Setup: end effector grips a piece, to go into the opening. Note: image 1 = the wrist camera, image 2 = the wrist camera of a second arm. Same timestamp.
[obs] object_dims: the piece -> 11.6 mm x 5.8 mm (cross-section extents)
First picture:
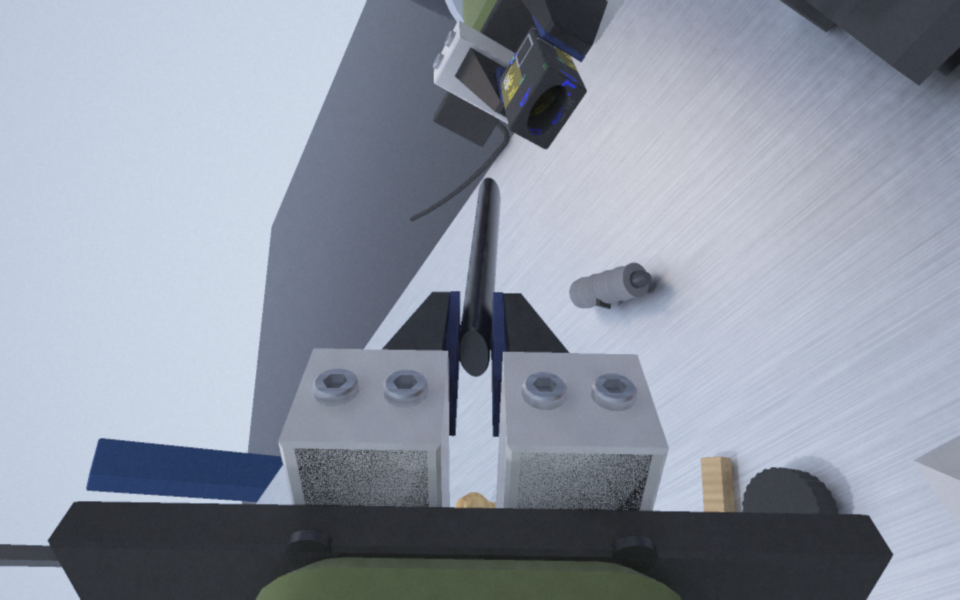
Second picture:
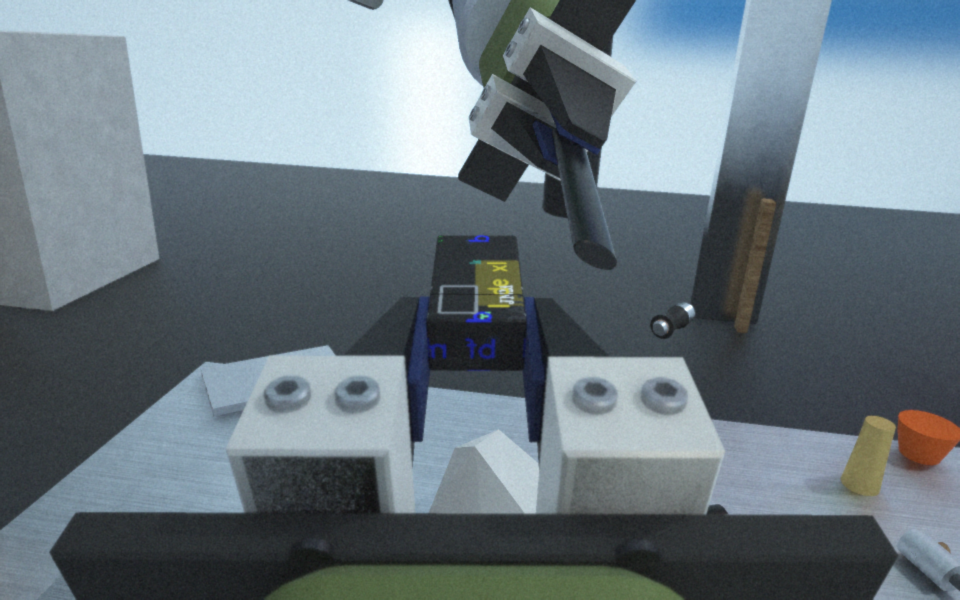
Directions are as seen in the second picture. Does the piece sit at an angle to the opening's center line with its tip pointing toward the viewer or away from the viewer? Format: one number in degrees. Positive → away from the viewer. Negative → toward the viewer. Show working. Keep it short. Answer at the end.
Tip at (595, 256)
50 mm back along its center line: (571, 155)
If it were straight, that would be at (568, 174)
The difference has a component of 18.0 px toward the viewer
At about 3.33 px/mm, that's 18.0 / 3.33 = 5.4 mm
Its back end leans asin(5.4 / 50) = 6° that way, so its tip points away from the viewer
Final answer: 6
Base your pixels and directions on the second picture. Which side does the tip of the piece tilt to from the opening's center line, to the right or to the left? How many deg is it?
Left, 2°
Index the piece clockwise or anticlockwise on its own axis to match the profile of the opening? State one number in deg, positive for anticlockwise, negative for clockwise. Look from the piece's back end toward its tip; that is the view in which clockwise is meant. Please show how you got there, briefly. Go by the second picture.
Across its tip, its midline runs from (587, 265) to (604, 247)
Matched to the opening, that would run from (594, 266) to (597, 245)
So it's rolled about 34° anticlockwise
Final answer: -34
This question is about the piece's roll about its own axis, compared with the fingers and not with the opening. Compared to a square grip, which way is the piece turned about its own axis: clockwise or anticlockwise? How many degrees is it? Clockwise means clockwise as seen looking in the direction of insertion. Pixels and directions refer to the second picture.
Anticlockwise, 4°
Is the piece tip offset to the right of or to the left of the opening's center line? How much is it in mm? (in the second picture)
Right, 25.7 mm
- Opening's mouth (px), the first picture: (547, 110)
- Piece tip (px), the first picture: (489, 197)
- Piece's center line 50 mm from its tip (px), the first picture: (477, 318)
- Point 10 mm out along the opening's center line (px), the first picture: (553, 128)
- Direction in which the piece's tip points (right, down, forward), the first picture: [0.06, -0.59, 0.80]
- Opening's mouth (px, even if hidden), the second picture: (477, 257)
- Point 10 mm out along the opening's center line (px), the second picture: (477, 237)
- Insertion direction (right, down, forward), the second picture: [0.00, 0.53, -0.85]
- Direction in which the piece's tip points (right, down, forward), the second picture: [-0.01, 0.63, -0.78]
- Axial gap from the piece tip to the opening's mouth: 0.5 mm
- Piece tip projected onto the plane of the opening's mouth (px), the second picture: (596, 257)
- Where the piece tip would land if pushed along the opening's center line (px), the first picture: (489, 196)
